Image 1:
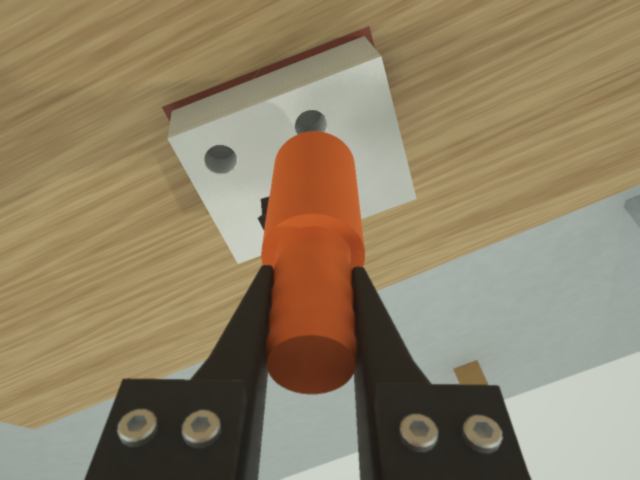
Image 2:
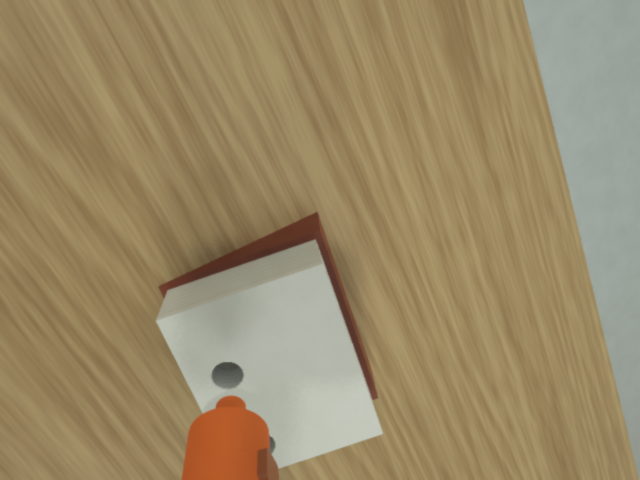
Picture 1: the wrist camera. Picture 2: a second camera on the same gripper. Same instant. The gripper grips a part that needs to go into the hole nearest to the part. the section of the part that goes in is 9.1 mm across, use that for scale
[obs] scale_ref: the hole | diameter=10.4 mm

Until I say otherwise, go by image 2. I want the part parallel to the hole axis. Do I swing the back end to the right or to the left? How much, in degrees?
Left, 0.9 degrees
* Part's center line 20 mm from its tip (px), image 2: (227, 462)
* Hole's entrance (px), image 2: (227, 375)
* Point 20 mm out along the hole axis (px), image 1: (321, 154)
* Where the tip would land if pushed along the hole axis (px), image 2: (233, 378)
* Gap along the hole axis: 14.3 mm
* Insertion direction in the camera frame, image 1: [-0.15, -0.58, 0.80]
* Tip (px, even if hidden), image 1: (314, 151)
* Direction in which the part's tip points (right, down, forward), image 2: [-0.09, -0.49, 0.87]
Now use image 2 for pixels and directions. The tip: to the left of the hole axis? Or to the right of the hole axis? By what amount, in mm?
Right, 2.0 mm
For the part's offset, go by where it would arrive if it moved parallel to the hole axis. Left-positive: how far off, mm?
-2.0 mm
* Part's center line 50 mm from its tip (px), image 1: (313, 252)
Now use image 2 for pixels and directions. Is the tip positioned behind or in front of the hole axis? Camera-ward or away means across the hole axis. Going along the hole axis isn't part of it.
Behind
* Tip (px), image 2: (231, 405)
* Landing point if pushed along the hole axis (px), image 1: (308, 131)
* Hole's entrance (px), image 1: (311, 125)
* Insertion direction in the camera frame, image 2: [-0.09, -0.34, 0.93]
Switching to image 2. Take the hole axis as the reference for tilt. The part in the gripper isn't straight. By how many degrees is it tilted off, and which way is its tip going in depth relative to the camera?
9.5°, tip toward the camera
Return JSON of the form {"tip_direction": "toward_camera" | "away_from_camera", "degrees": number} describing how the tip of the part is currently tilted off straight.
{"tip_direction": "toward_camera", "degrees": 9.5}
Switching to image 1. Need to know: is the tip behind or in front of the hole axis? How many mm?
Behind, 1.5 mm
